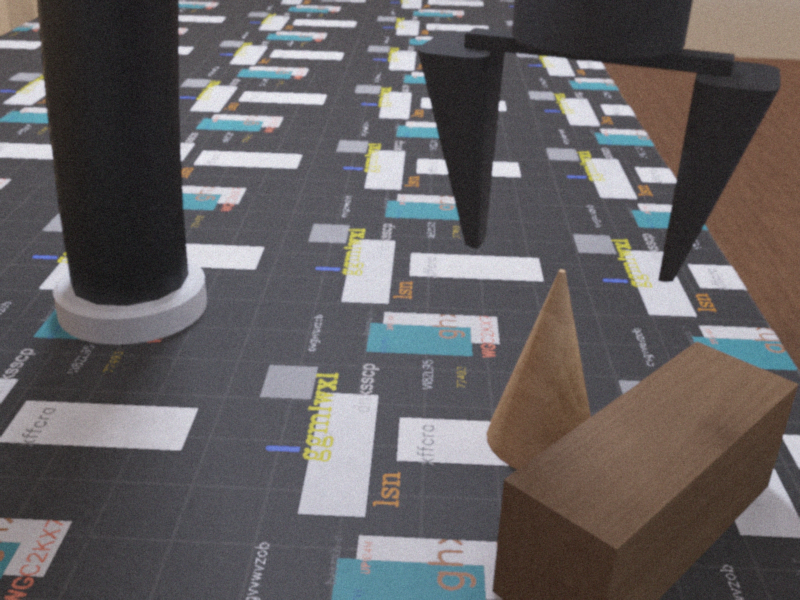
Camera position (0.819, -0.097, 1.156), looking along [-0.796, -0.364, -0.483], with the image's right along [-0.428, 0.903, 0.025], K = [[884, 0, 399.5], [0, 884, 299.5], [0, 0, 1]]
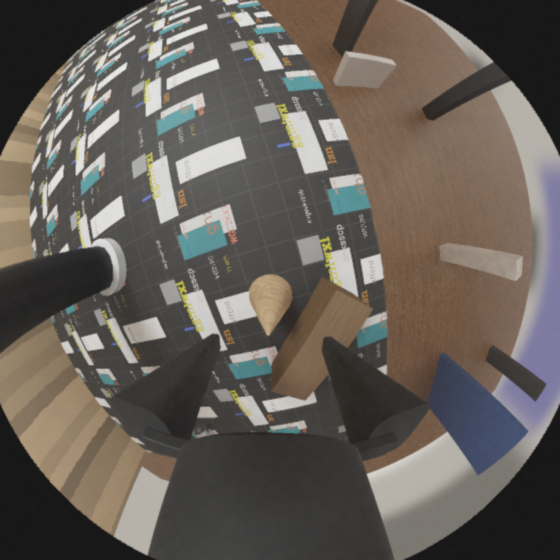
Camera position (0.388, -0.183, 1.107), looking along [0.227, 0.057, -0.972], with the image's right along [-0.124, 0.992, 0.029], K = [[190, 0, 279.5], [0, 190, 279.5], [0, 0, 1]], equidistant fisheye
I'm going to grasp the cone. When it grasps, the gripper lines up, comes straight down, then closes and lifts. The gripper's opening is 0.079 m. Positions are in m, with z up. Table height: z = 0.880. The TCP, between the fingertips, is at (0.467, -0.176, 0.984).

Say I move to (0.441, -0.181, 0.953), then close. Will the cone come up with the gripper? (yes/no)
no
